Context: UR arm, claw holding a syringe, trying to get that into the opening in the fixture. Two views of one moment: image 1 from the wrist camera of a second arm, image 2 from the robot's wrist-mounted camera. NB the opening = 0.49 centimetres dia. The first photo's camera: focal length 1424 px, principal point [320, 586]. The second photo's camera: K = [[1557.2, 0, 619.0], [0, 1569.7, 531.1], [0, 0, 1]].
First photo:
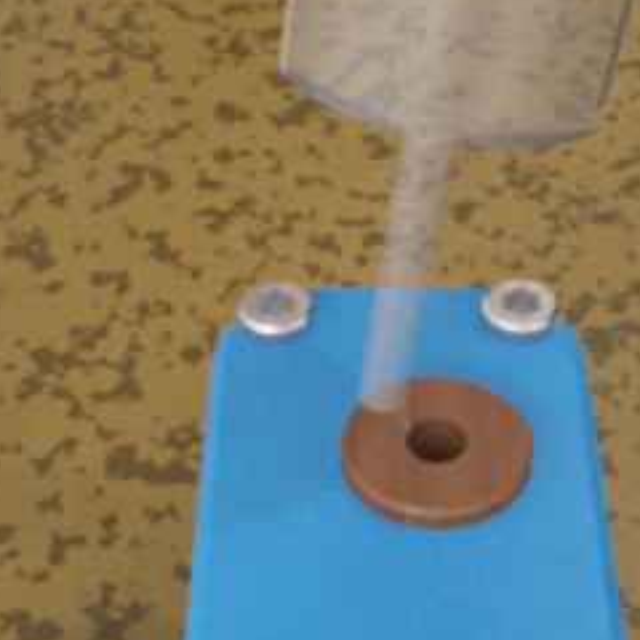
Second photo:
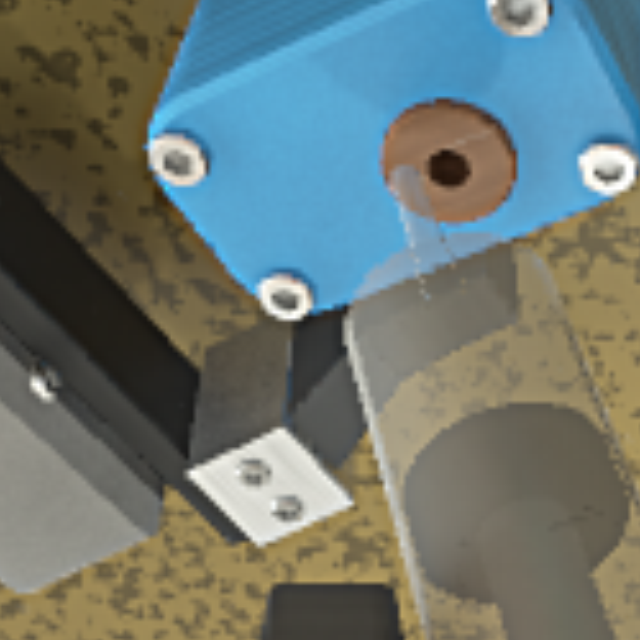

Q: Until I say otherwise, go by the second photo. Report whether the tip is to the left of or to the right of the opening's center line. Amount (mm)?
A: Left, 4.3 mm

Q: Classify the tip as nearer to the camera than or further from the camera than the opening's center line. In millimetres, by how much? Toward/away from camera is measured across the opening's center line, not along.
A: Nearer, 2.3 mm

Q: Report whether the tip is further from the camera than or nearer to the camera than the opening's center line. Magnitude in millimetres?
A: Nearer, 2.3 mm

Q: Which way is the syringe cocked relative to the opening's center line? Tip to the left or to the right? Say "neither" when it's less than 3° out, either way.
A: Left

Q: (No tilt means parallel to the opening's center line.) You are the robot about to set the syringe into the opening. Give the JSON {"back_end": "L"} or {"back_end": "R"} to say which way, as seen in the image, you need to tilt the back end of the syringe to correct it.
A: {"back_end": "L"}
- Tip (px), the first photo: [380, 400]
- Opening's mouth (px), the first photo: [436, 440]
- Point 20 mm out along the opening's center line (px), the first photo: [448, 232]
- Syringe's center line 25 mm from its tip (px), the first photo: [447, 58]
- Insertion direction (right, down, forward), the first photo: [0.03, 0.61, 0.79]
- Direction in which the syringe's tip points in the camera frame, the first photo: [-0.14, 0.79, 0.60]
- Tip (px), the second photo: [405, 177]
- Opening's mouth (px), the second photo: [448, 169]
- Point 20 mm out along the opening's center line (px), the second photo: [430, 283]
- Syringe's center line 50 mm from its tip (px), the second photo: [521, 522]
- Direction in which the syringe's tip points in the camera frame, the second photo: [-0.28, -0.73, 0.62]
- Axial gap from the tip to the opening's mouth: 6.3 mm
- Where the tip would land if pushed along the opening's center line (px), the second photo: [412, 143]
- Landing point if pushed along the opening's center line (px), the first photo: [379, 459]

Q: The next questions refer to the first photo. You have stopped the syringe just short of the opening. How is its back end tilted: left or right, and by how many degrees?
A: Right, 9°

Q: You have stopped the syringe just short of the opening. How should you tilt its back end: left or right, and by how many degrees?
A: Left, 9°
